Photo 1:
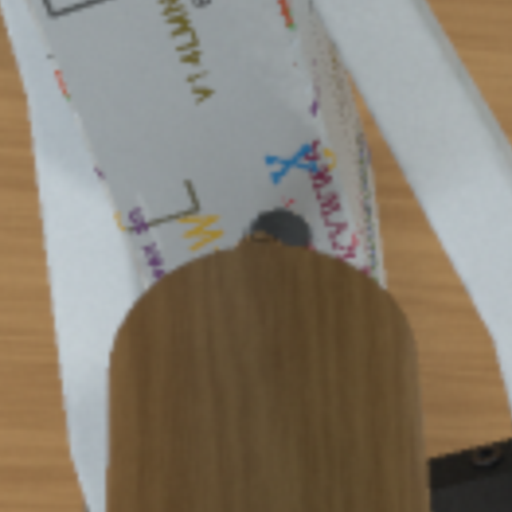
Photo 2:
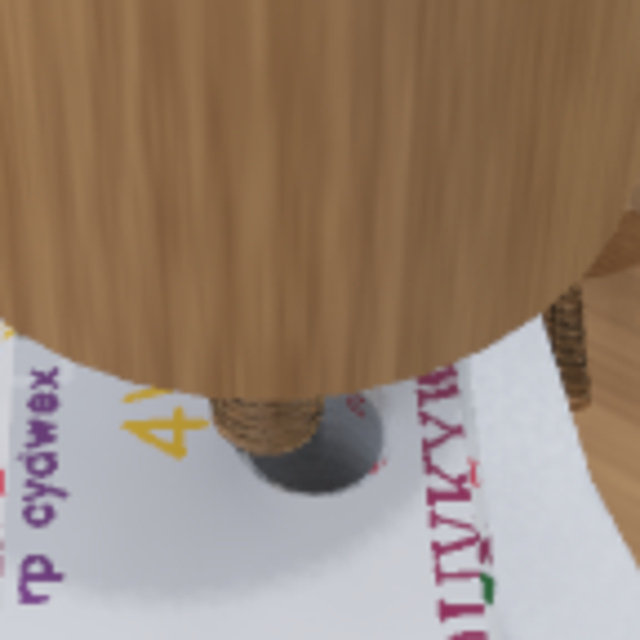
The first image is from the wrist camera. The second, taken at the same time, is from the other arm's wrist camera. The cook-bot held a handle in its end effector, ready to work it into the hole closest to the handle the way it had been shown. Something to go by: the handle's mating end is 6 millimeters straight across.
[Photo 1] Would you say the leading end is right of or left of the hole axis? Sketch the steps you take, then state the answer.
Leading end at (258, 254), hole at (279, 241)
Gap along the axis ≈ 1.5 mm
Pushed straight in, it lands at (258, 246)
Its miss has a component of 21.1 px left
Scale that way ≈ 8.86 px/mm
Offset = 21.1 / 8.86 = 2.4 mm
Answer: Left

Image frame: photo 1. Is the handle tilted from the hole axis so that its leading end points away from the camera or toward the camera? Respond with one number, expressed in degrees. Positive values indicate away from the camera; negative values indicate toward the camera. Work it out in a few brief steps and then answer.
If it were straight, the handle would be seen about 33° from end-on
It's seen about 33° from end-on
Its rear end leans 33 - 33 = 0°
Answer: 0

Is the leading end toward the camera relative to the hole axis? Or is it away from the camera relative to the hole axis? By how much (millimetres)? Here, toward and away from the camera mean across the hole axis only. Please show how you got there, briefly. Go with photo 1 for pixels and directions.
Photo 1: leading end at (258, 254), hole at (279, 241)
Photo 2: leading end at (267, 410), hole at (314, 427)
Let g be the gap along the axis, d the offset away from photo 1's camera, and s the offset to the right in photo 1
s ≈ -2.4 mm
In photo 1 it looks 1.3 mm out along the axis: 0.54 g + 0.84 d + 0.01 s = 1.3
In photo 2 it looks 0.8 mm out along the axis: 0.58 g - 0.8 d - 0.15 s = 0.8
Solving: g = 1.6 mm, d = 0.6 mm
Answer: 0.6 mm away
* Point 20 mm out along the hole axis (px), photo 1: (284, 345)
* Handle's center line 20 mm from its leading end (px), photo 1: (262, 360)
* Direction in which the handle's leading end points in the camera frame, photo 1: [0.03, -0.72, 0.70]
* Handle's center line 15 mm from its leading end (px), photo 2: (265, 219)
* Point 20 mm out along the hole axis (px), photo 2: (319, 166)
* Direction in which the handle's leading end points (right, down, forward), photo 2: [0.06, 0.65, 0.76]
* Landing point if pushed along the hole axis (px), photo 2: (267, 427)

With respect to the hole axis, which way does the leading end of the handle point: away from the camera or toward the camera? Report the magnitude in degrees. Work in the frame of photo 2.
0°

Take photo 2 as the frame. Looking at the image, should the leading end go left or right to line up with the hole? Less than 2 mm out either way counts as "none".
Right
